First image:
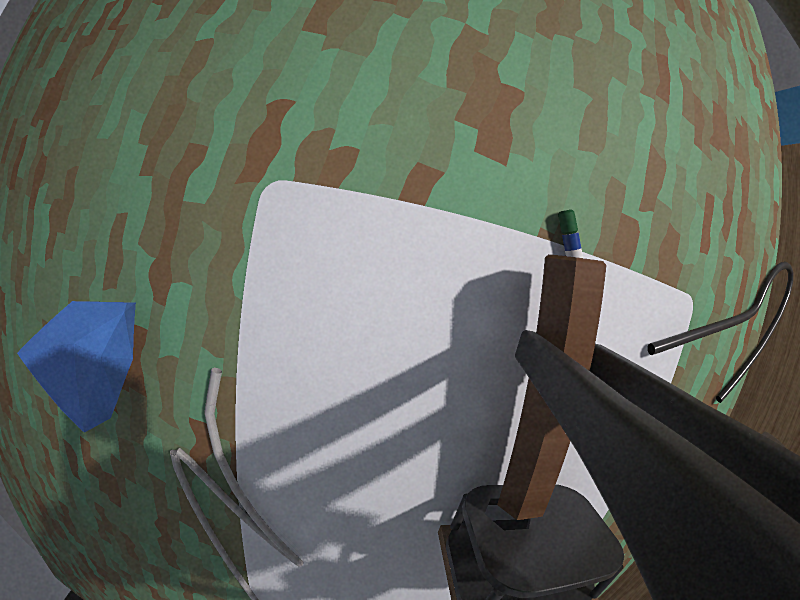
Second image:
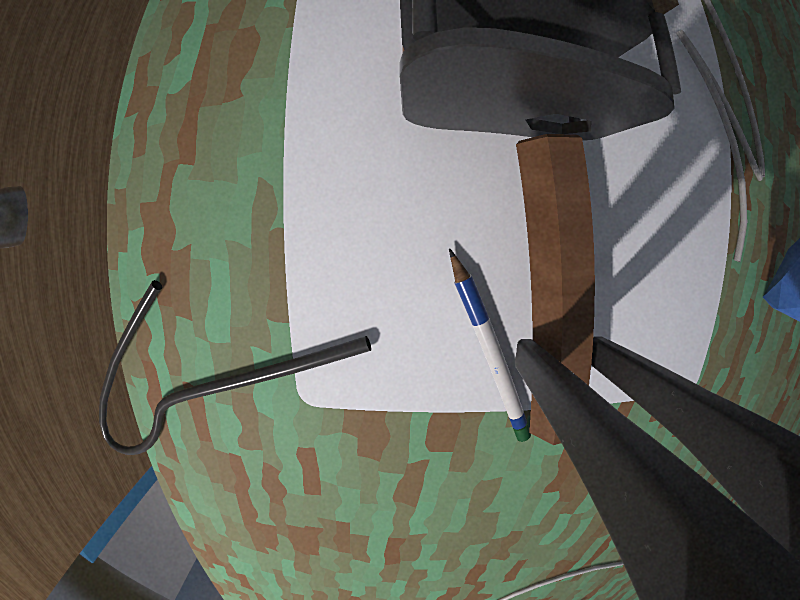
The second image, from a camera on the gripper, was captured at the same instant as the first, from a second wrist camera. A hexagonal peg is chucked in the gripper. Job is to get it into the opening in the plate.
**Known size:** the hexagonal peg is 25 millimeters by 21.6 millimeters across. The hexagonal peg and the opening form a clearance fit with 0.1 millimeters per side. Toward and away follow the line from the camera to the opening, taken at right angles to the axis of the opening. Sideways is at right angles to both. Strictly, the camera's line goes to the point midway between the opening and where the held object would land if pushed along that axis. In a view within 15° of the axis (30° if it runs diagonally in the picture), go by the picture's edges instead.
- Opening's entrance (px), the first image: (509, 513)
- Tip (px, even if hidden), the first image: (521, 504)
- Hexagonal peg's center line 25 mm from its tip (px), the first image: (535, 462)
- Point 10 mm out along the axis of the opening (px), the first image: (516, 498)
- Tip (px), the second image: (549, 140)
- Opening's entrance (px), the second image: (559, 125)
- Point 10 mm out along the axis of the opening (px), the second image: (560, 153)
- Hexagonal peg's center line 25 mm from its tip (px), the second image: (559, 214)
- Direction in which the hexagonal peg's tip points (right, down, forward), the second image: [-0.14, -0.96, -0.26]
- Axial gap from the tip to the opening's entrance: 6.2 mm
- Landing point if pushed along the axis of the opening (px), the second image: (548, 123)
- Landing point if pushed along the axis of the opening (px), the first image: (517, 513)
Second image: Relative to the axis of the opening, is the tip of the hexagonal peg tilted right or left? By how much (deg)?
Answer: 8° left
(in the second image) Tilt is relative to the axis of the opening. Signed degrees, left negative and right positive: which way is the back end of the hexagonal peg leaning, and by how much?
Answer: +8°
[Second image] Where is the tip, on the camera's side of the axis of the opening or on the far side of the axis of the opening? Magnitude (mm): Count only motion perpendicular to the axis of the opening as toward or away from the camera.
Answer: 2.0 mm to the camera's side
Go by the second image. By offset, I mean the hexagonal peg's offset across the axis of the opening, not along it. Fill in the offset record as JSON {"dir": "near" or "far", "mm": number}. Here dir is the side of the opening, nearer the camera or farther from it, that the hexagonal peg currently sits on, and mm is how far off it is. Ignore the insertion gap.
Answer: {"dir": "near", "mm": 2.0}
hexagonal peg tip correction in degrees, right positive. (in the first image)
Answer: -6
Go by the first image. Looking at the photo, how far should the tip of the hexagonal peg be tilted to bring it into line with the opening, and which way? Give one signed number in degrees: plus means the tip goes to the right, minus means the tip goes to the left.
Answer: -6°
